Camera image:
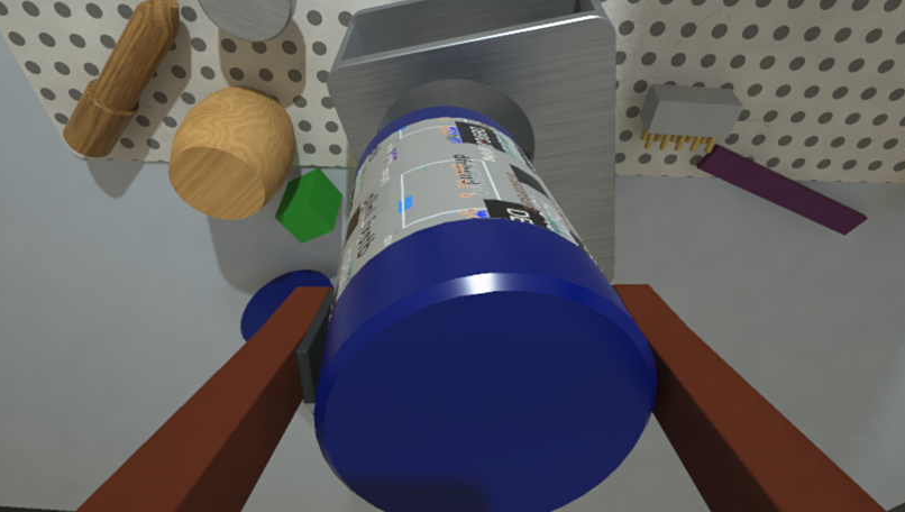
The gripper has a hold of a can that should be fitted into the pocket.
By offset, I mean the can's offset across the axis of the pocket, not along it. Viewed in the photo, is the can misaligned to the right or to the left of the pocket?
Left

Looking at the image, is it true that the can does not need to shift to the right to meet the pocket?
No

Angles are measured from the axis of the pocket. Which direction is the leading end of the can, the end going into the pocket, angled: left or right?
left

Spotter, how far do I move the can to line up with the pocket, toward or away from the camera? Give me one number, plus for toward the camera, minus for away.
-8.6 mm

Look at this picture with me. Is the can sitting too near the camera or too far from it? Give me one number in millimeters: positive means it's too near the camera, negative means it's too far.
+8.6 mm

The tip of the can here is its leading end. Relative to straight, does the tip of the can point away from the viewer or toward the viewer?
away

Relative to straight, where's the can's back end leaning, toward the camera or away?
It's leaning toward the camera.
